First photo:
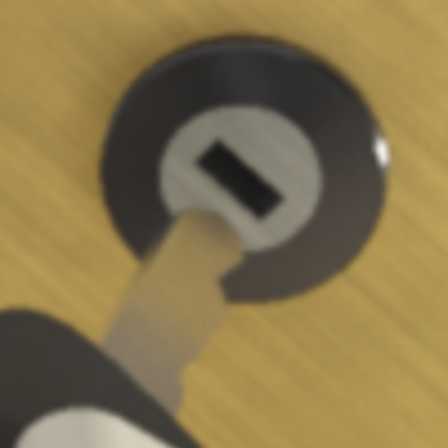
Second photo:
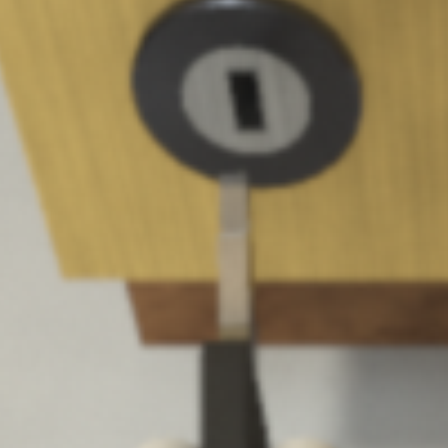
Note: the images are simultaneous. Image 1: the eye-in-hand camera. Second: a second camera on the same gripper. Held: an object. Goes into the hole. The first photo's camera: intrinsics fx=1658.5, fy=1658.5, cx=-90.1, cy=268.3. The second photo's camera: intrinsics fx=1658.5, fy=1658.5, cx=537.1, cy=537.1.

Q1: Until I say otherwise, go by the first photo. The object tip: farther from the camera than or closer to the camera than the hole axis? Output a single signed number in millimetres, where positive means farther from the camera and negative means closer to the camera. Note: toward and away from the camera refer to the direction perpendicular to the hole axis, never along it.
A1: 0
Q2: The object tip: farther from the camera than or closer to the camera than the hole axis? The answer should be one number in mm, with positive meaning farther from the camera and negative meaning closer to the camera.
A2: 0
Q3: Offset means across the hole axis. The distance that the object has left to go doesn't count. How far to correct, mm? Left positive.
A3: -1 mm
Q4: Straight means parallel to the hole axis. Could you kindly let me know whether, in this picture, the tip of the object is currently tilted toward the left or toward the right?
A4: The tip is tilted toward the right.
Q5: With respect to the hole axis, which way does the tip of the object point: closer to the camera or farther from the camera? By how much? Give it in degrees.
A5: Closer, 3.0 degrees
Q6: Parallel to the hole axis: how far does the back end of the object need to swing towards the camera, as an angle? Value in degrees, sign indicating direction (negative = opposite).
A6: 3.0
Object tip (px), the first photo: [218, 232]
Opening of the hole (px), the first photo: [239, 180]
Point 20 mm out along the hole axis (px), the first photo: [216, 283]
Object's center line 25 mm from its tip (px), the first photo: [128, 391]
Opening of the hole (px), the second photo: [246, 101]
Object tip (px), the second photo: [235, 181]
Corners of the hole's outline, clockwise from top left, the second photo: [225, 70], [257, 70], [266, 132], [236, 132]
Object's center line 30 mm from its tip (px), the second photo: [239, 417]
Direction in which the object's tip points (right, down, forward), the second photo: [-0.11, -0.83, 0.55]
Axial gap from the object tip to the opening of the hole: 12 mm
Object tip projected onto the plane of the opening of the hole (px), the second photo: [247, 108]
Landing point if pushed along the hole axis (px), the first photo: [232, 174]
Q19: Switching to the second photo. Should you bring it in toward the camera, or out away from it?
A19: In toward the camera
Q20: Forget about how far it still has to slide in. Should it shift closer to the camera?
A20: Yes
